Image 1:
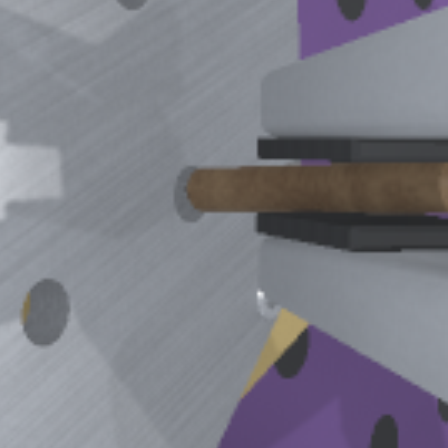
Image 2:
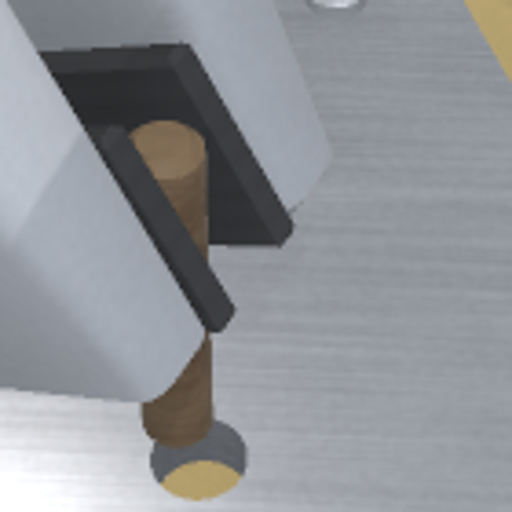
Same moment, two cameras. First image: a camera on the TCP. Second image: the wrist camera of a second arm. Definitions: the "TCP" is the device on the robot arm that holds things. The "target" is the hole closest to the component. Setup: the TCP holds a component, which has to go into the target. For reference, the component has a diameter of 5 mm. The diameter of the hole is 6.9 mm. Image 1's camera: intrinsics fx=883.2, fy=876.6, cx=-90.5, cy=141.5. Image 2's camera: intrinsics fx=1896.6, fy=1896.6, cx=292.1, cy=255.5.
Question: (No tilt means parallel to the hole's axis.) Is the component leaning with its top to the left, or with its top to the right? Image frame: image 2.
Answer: Top to the right
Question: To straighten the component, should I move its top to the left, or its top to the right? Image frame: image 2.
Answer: Top to the left
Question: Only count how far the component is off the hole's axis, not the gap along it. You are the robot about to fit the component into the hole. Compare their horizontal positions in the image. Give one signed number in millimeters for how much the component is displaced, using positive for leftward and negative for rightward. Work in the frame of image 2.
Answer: +1.2 mm
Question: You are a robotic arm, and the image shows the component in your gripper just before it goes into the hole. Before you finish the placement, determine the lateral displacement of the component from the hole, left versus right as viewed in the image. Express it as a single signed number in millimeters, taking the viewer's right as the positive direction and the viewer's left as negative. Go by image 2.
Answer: -1.2 mm
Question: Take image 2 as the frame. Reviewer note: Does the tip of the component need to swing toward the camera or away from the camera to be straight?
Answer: The tip needs to swing 3° away from the camera.
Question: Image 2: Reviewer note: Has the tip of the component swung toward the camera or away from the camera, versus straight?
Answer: The tip has swung 3° toward the camera.
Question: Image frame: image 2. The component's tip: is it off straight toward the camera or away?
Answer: Toward, by 3°.
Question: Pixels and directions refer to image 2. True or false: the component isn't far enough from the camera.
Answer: False
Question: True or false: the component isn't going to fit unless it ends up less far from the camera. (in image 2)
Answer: True
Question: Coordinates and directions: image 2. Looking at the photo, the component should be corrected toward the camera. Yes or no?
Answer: Yes
